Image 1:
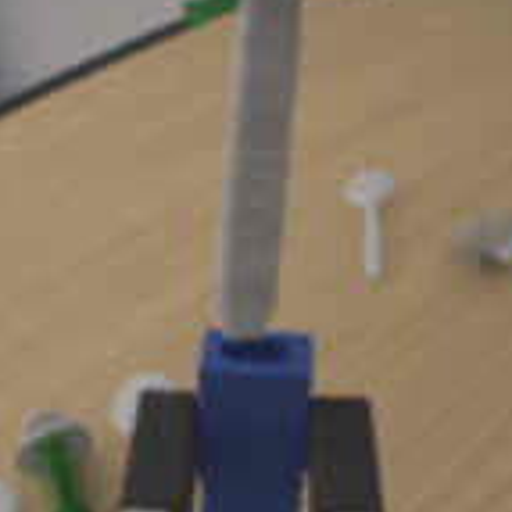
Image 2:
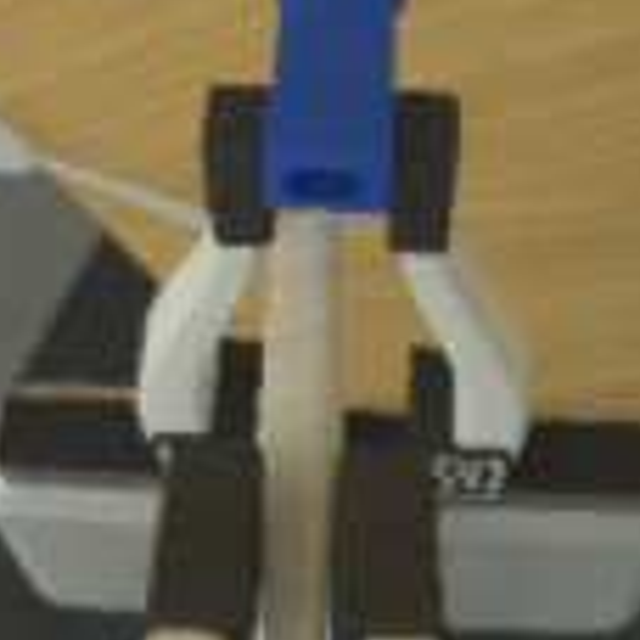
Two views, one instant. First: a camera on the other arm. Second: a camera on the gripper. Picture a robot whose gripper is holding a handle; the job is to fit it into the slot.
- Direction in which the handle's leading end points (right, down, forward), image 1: [-0.09, 0.96, 0.26]
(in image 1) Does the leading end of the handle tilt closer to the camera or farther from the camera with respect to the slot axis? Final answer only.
Closer
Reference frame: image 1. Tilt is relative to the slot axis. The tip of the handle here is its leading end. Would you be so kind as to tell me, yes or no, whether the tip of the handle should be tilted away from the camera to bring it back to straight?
Yes
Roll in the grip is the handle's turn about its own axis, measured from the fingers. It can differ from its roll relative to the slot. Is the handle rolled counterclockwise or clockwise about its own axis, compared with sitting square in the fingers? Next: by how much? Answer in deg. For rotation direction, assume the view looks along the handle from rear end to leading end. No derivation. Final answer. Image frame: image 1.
Counterclockwise, 29.4°
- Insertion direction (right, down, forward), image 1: [-0.04, 0.82, 0.57]
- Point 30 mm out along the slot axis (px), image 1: (265, 126)
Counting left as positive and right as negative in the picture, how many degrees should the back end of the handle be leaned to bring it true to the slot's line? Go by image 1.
2.8°
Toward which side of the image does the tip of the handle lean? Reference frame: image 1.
Left
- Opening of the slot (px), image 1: (257, 350)
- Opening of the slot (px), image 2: (326, 185)
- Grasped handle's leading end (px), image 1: (243, 336)
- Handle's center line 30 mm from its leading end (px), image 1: (263, 91)
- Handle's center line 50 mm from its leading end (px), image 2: (297, 536)
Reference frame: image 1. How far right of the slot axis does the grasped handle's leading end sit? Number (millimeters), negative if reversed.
-2
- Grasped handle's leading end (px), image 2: (308, 221)
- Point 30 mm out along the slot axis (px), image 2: (309, 414)
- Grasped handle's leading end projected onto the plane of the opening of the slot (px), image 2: (310, 197)
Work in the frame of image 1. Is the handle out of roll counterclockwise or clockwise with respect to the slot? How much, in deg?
Counterclockwise, 29.4°
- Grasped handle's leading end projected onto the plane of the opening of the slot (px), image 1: (242, 359)
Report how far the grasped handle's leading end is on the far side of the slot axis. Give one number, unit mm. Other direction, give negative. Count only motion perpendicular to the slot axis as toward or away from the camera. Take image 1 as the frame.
-2
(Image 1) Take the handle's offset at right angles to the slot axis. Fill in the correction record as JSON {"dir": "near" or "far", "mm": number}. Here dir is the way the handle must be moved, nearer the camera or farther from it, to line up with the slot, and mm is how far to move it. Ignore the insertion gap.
{"dir": "far", "mm": 2}
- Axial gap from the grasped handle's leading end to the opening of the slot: 3 mm
